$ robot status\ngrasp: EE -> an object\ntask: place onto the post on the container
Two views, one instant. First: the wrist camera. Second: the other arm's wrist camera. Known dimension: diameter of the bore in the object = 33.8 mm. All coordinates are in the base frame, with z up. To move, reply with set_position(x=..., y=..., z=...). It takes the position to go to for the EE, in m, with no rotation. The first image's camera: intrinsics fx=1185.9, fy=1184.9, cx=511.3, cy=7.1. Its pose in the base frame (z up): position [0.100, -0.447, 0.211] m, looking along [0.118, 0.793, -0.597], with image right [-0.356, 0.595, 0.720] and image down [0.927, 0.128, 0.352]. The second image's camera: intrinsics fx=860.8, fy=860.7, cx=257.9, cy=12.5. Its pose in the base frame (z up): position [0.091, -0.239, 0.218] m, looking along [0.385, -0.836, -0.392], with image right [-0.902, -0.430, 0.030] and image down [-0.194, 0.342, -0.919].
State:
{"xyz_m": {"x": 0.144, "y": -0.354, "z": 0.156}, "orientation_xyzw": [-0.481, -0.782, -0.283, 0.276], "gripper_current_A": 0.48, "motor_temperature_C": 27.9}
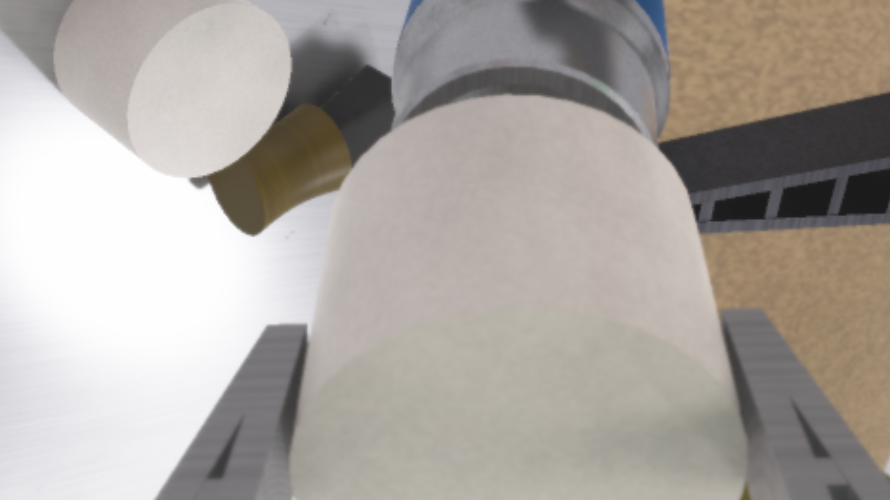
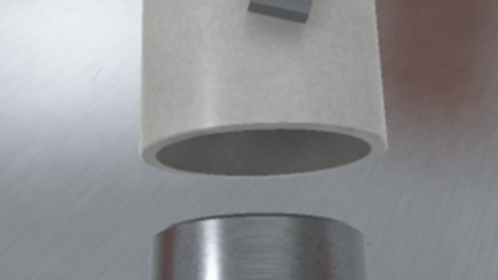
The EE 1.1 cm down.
set_position(x=0.144, y=-0.354, z=0.145)
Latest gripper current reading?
0.48 A
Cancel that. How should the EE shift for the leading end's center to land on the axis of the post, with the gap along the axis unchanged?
set_position(x=0.145, y=-0.353, z=0.156)
